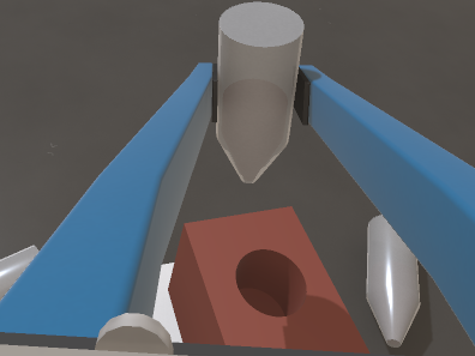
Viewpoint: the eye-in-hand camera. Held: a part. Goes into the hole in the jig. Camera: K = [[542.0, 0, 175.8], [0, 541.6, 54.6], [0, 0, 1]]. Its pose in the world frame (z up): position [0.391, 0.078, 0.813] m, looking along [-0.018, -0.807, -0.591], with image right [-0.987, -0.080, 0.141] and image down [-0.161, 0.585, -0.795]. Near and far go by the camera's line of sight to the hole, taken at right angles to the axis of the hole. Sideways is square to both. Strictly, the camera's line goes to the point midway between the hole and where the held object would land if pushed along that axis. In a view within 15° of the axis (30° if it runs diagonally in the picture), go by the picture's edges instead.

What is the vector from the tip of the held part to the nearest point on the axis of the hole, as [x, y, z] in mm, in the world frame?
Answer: [-16.8, 10.8, 0.0]
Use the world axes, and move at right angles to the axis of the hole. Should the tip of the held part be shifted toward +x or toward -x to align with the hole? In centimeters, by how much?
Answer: -x, 1.68 cm
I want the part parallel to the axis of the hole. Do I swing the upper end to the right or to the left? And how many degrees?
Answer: right, 9 degrees
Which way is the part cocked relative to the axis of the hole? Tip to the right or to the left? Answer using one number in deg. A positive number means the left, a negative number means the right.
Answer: -9
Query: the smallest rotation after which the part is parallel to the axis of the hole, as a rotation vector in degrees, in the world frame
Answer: [0, -9, 0]
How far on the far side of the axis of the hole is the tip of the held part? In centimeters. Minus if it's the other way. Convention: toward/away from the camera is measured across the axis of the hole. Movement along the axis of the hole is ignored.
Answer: 0.45
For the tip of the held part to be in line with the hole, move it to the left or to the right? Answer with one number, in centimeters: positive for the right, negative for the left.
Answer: 1.94
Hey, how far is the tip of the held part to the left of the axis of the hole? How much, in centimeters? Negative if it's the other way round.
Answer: 1.94
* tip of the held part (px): (248, 177)
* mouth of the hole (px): (271, 281)
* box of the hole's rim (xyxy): [235, 249, 306, 316]
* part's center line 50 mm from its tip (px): (258, 54)
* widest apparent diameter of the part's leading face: 17 px
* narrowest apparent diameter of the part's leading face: 13 px
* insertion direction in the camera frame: [-0.14, 0.79, 0.59]
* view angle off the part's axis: 42 degrees
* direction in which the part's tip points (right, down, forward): [0.02, 0.81, 0.58]
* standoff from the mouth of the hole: 4.00 cm
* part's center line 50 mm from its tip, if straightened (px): (288, 57)
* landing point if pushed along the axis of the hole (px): (225, 247)
